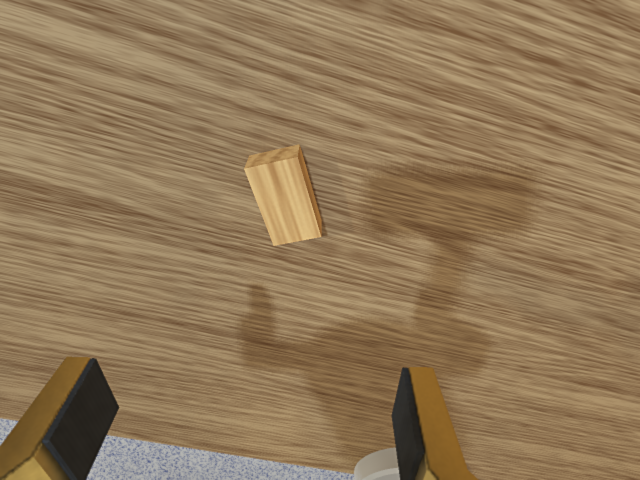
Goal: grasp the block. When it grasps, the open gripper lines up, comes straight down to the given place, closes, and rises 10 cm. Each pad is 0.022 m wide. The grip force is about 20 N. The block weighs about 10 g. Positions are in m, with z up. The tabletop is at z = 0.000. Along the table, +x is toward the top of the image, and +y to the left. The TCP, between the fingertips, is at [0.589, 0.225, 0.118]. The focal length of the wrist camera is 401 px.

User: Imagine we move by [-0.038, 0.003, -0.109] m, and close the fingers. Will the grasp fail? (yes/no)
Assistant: yes
